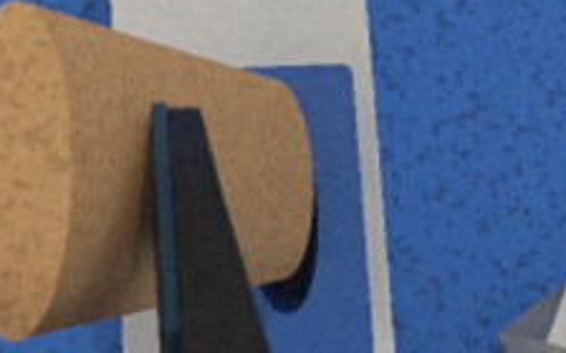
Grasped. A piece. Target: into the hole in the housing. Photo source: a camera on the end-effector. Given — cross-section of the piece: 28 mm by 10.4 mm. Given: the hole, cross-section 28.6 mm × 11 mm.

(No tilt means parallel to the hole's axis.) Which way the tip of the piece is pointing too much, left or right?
It points too much to the right.
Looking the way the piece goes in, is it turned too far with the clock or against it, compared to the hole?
With it
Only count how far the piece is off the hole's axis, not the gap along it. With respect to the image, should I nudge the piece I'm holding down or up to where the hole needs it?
down
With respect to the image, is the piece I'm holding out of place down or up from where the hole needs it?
up
